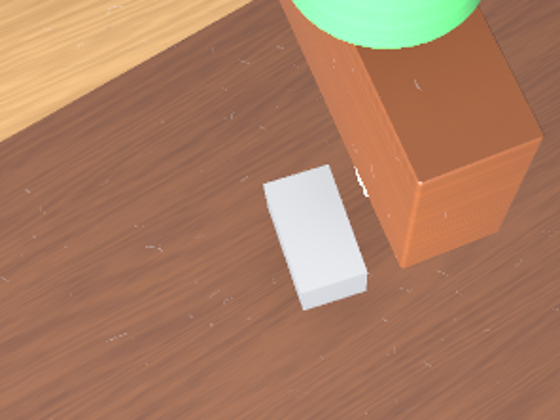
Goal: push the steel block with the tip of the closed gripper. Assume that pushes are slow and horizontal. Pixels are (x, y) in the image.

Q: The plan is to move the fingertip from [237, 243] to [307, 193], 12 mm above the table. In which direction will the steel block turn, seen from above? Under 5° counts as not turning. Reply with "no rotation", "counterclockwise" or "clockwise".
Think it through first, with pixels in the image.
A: In the image, it goes mostly right.
The center of mass is at [315, 238].
The push's line passes above the center of mass.
Pushing right, above the center of mass, turns it clockwise.
Answer: clockwise
